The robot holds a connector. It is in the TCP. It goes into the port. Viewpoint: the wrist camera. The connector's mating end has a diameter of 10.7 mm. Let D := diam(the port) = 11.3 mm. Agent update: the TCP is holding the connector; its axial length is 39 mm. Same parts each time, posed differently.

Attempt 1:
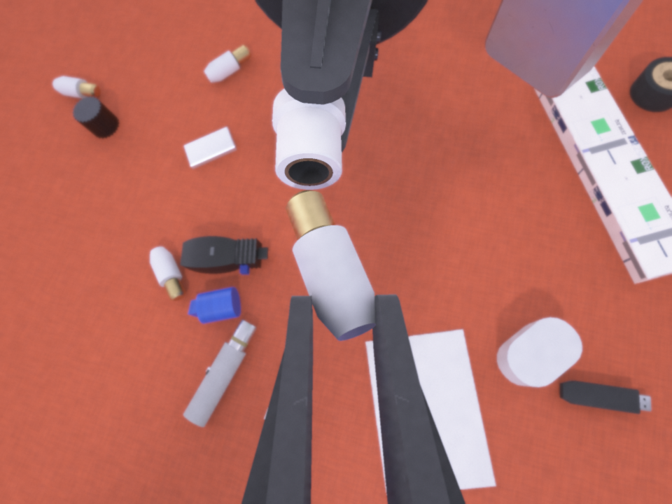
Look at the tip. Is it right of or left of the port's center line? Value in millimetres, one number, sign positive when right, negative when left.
-1.6
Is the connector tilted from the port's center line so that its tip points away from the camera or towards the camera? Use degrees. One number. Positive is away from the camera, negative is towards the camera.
3
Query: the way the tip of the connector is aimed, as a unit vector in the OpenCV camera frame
[-0.36, -0.85, 0.39]

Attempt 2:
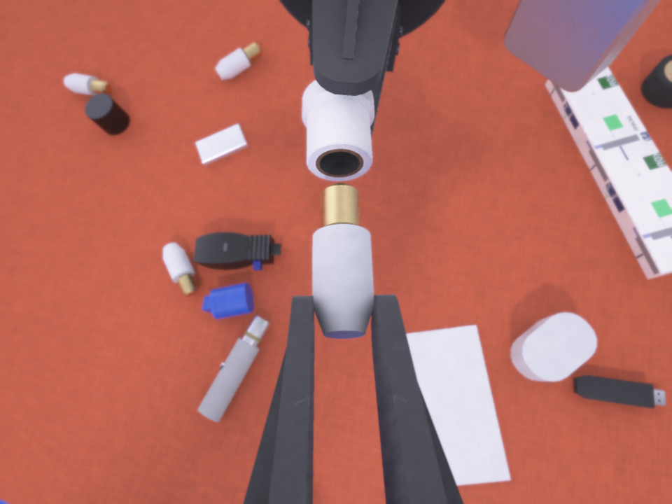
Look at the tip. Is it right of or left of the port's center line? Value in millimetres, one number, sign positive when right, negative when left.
0.0
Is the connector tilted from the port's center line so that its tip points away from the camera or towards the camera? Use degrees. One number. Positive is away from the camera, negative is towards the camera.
0
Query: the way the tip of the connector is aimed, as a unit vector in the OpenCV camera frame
[-0.02, -0.92, 0.39]

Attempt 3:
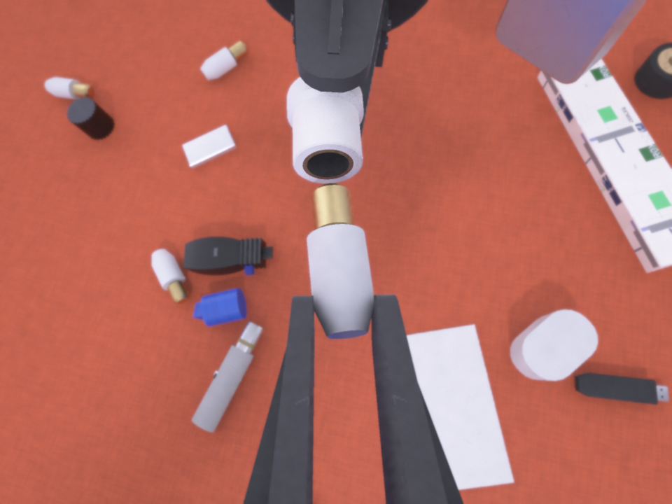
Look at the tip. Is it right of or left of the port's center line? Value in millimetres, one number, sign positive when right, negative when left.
0.2
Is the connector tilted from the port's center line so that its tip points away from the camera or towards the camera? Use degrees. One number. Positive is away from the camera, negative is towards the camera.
0
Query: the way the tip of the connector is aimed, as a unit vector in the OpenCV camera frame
[-0.11, -0.92, 0.38]

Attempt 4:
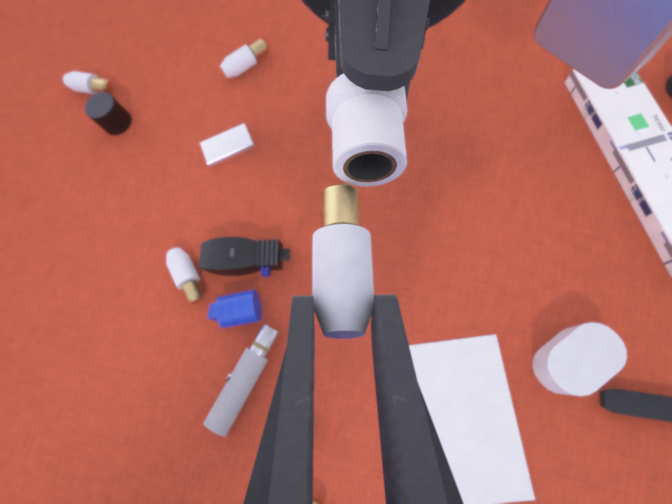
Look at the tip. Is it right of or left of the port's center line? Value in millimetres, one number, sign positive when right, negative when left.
-8.0
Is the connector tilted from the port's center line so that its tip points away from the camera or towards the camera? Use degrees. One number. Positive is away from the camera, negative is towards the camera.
0
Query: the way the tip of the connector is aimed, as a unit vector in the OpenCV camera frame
[-0.02, -0.92, 0.39]

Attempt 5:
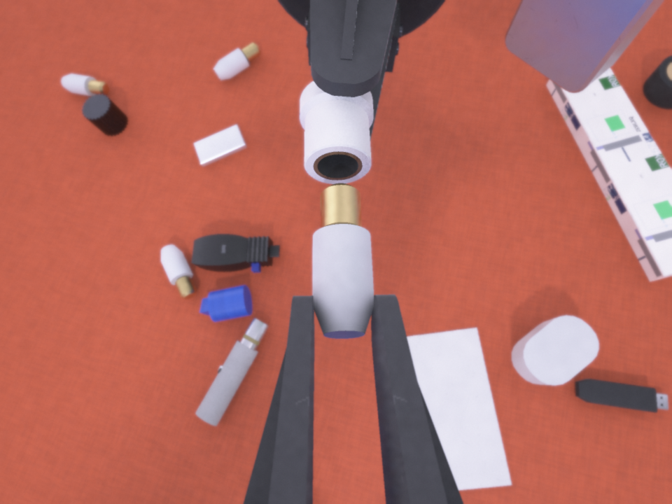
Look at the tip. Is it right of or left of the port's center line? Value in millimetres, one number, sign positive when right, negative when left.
0.5
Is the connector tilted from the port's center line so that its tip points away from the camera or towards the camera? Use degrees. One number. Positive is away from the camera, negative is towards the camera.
0
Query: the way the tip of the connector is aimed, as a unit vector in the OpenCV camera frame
[-0.02, -0.92, 0.39]

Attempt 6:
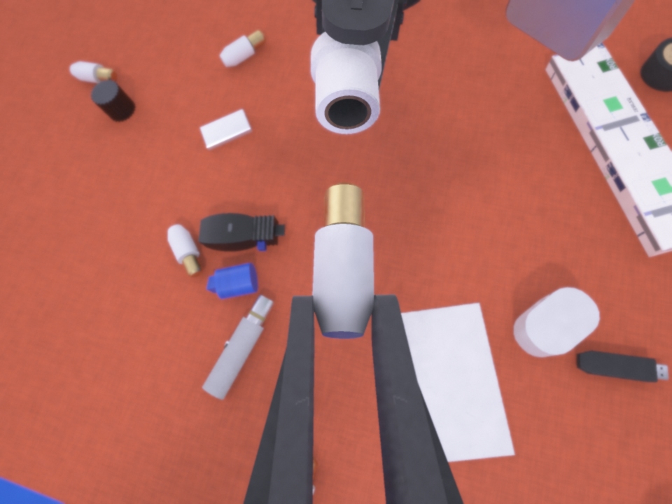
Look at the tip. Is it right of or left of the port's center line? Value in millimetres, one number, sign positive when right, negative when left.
-1.7
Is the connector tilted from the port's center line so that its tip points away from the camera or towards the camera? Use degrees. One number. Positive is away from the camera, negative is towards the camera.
-2
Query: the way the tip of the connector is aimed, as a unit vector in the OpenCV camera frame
[0.02, -0.93, 0.37]

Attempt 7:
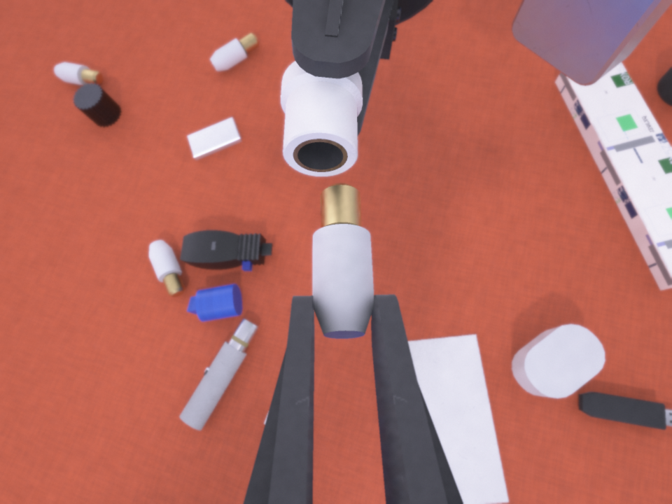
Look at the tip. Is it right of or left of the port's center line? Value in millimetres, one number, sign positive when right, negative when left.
5.3
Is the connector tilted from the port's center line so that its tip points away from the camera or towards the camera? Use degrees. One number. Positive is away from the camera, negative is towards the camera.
0
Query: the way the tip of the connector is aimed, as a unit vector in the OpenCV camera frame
[-0.02, -0.92, 0.39]

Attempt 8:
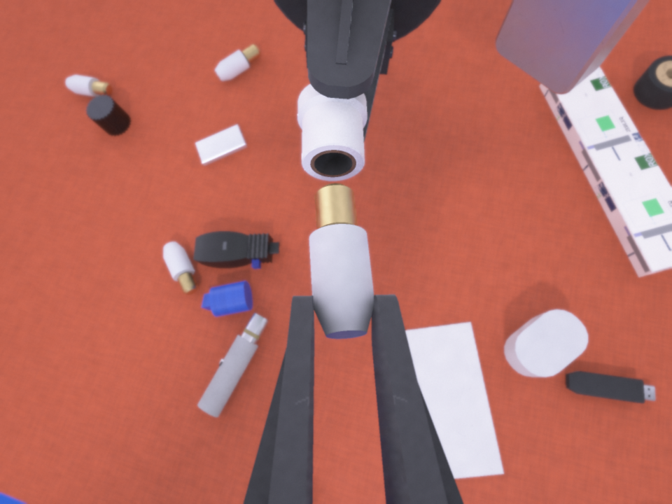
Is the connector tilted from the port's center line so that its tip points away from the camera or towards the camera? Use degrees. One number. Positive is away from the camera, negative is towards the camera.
0
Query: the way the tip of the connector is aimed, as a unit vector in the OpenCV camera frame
[-0.08, -0.92, 0.39]
